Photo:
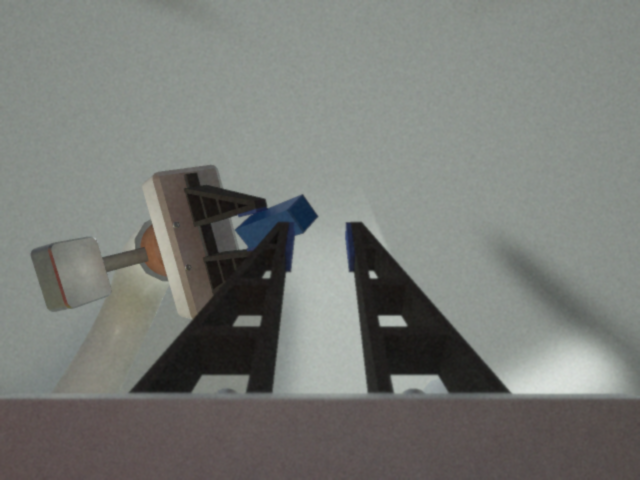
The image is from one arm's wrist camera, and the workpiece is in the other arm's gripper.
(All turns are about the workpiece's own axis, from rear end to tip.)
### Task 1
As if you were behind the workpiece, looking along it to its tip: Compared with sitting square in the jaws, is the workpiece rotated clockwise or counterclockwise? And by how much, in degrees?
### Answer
clockwise, 25 degrees

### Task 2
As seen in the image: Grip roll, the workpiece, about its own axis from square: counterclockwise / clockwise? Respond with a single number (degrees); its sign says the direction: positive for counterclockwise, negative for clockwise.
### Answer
25
